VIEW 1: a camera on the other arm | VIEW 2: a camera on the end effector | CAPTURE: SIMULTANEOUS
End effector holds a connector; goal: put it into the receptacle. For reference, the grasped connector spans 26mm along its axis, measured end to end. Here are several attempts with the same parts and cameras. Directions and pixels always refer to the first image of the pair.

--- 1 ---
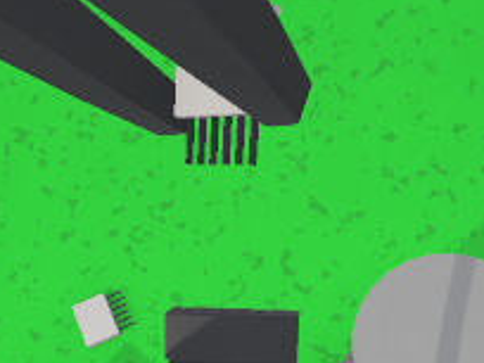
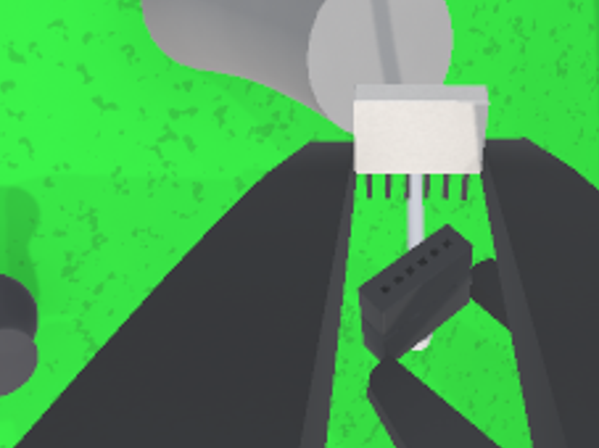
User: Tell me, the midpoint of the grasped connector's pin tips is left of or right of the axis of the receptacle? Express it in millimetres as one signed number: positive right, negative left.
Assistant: -3
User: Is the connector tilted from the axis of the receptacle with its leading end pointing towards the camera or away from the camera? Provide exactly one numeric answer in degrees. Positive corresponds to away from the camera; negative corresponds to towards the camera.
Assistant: 1

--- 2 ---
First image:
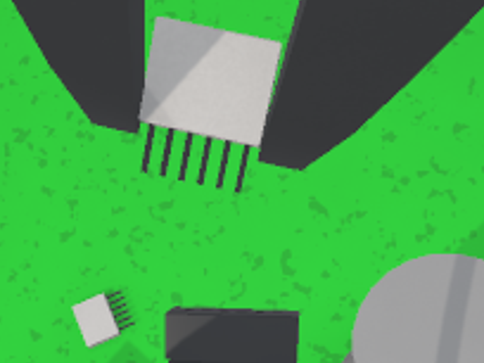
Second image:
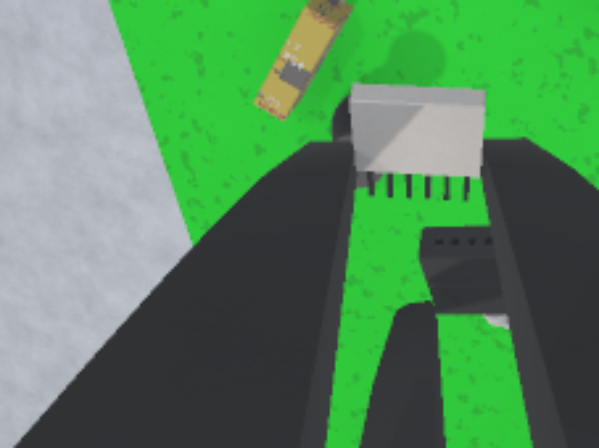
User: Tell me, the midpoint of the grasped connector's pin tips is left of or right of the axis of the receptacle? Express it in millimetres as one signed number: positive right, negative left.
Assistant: -8
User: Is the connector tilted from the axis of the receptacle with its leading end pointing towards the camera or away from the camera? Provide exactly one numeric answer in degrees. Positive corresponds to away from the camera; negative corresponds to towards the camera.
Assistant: 0

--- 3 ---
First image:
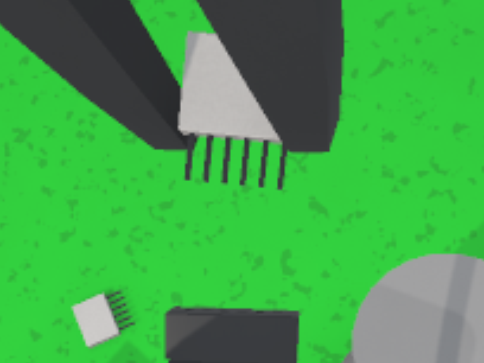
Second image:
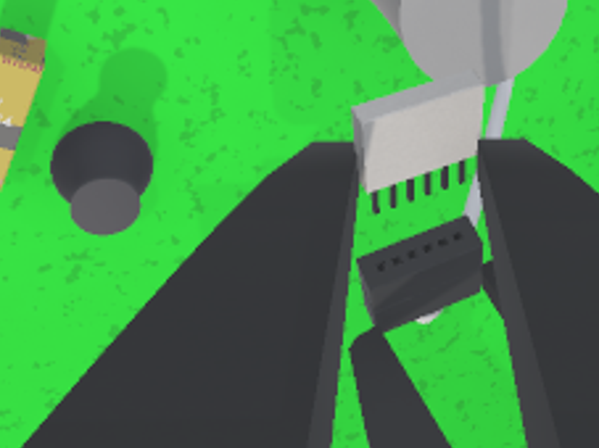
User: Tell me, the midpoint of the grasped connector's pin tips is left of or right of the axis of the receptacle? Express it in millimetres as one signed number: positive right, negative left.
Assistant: 0
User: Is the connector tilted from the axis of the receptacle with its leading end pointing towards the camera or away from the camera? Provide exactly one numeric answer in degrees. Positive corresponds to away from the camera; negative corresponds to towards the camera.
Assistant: -6

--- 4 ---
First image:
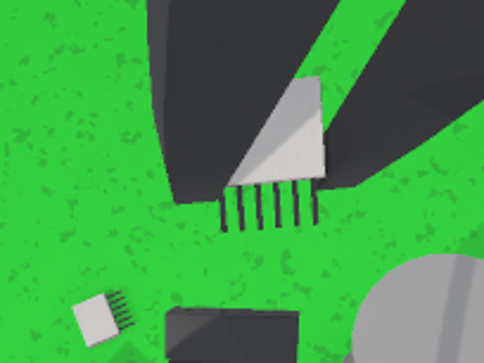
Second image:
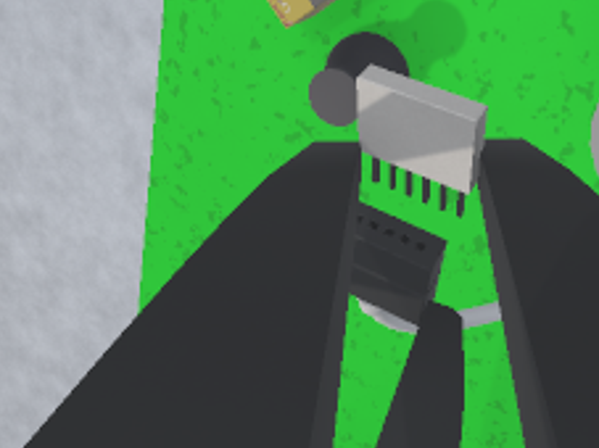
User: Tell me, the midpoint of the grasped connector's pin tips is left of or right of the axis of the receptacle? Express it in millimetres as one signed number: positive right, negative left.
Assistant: 7
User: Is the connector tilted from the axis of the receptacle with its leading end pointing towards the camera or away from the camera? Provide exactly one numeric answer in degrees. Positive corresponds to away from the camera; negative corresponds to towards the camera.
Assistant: -3

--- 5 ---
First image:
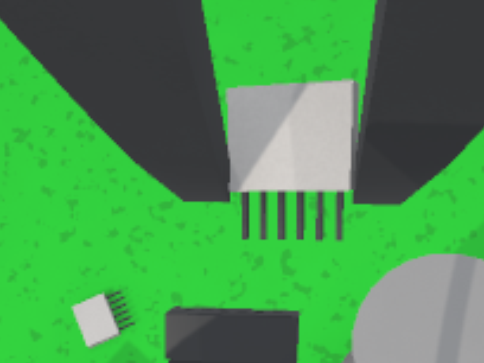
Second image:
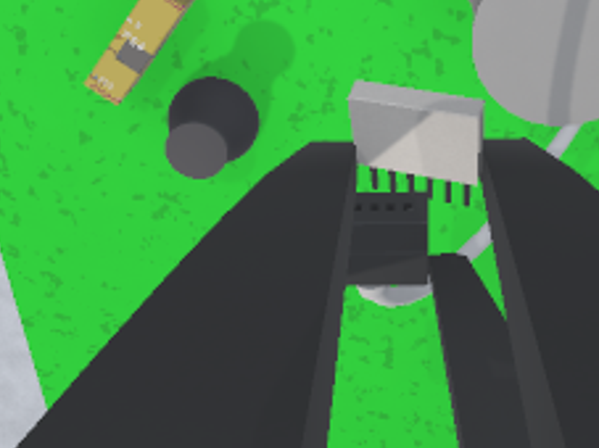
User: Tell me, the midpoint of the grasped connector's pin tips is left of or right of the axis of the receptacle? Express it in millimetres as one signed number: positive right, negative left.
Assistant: 11
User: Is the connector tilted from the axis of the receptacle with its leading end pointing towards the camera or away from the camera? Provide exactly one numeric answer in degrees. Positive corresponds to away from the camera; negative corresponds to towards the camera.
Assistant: 2

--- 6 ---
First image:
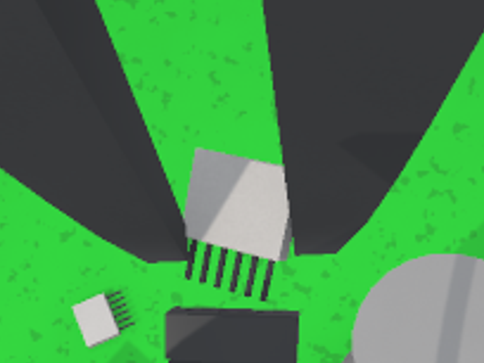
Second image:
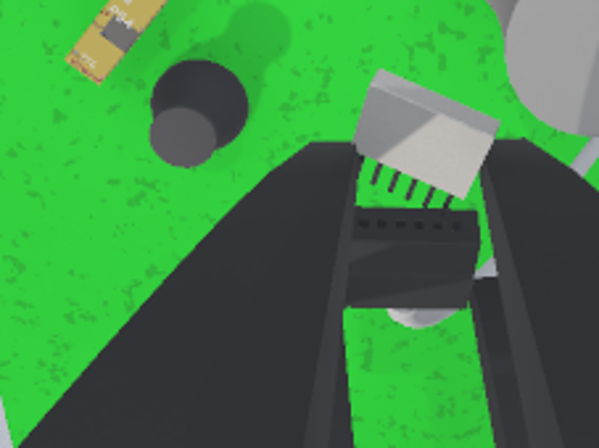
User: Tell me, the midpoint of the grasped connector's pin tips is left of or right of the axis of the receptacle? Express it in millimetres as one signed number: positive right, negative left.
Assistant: -2
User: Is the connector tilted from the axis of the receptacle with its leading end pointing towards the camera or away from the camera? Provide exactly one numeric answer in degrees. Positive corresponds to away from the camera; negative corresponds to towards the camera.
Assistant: 4
